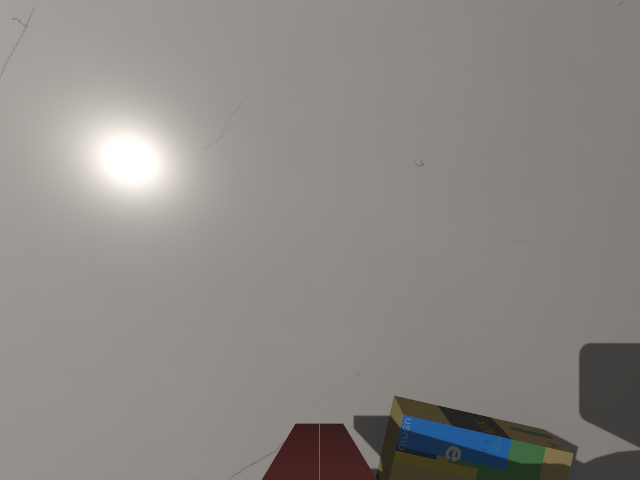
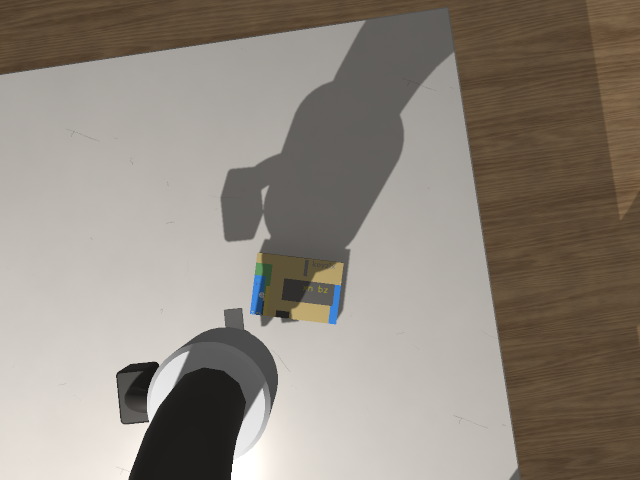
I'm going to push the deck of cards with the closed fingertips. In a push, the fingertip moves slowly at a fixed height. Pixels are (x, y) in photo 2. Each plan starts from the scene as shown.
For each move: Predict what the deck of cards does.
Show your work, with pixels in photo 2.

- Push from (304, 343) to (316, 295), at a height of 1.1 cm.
Center of mass: (297, 287)
Looking along the push, its line passes 2.0 cm right of the center of mass.
Pushing on the right turns it counterclockwise.
Answer: It slides, and turns counterclockwise by about 30° (seen from above).

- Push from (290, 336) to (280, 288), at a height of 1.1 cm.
Center of mass: (297, 287)
Looking along the push, its line passes 1.6 cm left of the center of mass.
Pushing on the left turns it clockwise.
Answer: It slides, and turns clockwise by about 30° (seen from above).
